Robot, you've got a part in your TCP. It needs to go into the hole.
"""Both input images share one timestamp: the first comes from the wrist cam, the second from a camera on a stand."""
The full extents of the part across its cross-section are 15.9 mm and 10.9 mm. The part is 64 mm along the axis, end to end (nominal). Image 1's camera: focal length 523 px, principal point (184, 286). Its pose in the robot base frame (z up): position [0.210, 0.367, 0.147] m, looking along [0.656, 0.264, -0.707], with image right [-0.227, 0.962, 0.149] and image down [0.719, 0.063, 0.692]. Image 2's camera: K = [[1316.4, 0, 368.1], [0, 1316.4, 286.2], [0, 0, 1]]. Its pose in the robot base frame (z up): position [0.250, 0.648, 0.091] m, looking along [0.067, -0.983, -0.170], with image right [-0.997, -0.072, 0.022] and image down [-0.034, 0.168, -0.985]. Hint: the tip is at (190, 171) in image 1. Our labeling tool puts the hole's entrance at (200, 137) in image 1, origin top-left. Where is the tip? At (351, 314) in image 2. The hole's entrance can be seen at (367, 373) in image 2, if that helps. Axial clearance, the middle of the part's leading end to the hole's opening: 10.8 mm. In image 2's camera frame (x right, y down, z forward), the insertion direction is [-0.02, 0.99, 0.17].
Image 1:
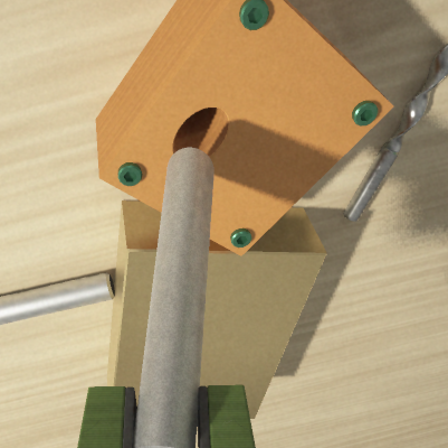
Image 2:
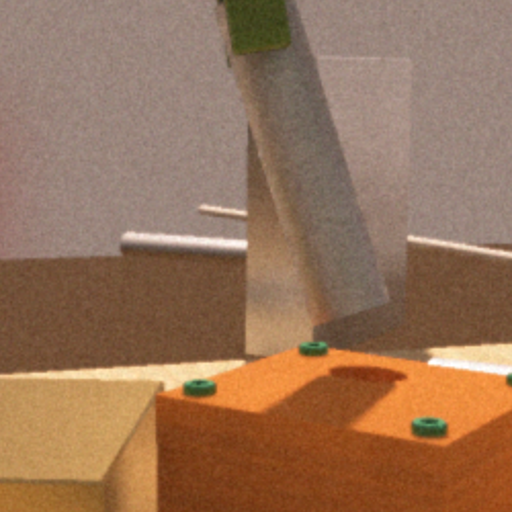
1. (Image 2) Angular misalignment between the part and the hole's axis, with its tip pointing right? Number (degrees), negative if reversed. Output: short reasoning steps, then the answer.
Tip at (351, 314)
50 mm back along its center line: (274, 67)
If it were straight, that would be at (357, 51)
The difference has a component of 84.2 px left
At about 5.26 px/mm, that's 84.2 / 5.26 = 16.0 mm
Its rear end leans asin(16.0 / 50) = 19° that way, so its tip points right
Final answer: 19

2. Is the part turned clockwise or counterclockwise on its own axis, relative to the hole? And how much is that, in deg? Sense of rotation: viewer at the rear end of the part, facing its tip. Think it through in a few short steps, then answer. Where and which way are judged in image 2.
Across its tip, its midline runs from (313, 326) to (390, 302)
Matched to the hole, that would run from (319, 324) to (385, 303)
So it's rolled about 38° counterclockwise
Final answer: counterclockwise, 38°

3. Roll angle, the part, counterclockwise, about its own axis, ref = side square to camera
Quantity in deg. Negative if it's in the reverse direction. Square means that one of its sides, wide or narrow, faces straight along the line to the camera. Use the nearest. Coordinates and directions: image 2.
7

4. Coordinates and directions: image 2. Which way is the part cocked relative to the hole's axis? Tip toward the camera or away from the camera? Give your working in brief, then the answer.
If it were straight, the part would be seen about 79° from end-on
It's seen about 90° from end-on
Its rear end leans 90 - 79 = 11° away from the camera, so its tip points toward the camera
Final answer: toward

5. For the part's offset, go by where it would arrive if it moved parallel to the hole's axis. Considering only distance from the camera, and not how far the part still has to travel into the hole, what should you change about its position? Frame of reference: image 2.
Move it closer to the camera

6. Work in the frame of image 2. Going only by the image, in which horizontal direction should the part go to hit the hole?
Rightward

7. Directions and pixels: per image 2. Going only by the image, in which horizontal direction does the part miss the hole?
Leftward
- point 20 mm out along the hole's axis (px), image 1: (216, 182)
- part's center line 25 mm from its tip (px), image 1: (181, 263)
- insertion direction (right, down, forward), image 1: [-0.15, -0.69, 0.71]
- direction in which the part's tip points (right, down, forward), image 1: [0.08, -0.87, 0.48]
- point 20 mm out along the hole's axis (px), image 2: (370, 270)
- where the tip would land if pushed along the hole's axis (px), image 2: (350, 368)
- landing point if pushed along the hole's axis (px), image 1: (183, 148)
